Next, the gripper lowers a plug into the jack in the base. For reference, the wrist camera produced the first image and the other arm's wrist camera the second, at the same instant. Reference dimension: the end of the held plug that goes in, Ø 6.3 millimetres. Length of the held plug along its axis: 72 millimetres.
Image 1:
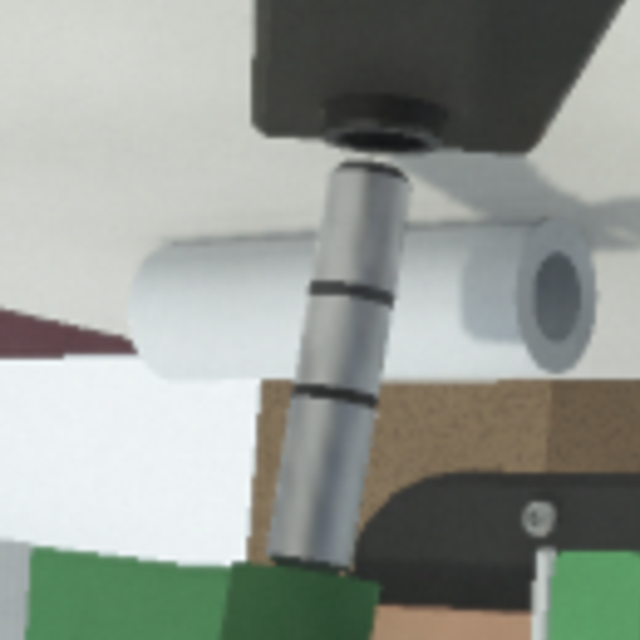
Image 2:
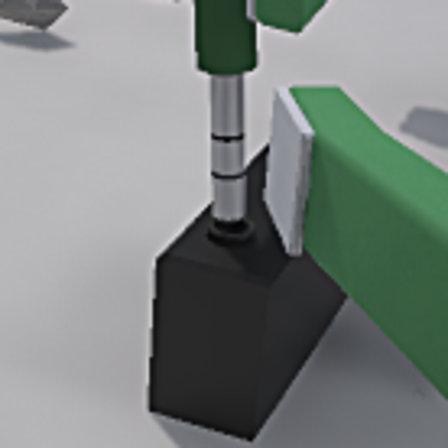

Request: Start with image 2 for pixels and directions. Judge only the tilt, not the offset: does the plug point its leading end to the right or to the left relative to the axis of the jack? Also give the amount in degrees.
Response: Right, 4°
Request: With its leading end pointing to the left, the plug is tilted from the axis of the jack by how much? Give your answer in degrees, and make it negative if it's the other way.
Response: -4
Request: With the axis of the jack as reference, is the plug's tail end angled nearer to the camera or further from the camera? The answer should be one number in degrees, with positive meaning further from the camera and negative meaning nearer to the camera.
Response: 2
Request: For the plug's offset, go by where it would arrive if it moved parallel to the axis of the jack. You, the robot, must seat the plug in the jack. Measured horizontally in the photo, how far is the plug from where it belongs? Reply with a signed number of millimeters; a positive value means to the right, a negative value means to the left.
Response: -1 mm
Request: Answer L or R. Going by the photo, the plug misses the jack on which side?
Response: L
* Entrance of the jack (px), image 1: (381, 140)
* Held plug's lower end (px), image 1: (372, 167)
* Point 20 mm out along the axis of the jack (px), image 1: (359, 415)
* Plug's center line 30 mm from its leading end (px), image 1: (306, 573)
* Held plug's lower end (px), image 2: (229, 217)
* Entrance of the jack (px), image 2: (231, 225)
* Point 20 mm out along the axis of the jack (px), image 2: (238, 128)
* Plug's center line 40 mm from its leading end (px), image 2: (225, 12)
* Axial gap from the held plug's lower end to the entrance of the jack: 2 mm
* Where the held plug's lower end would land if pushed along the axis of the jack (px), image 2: (228, 226)
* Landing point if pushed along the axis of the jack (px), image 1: (374, 141)
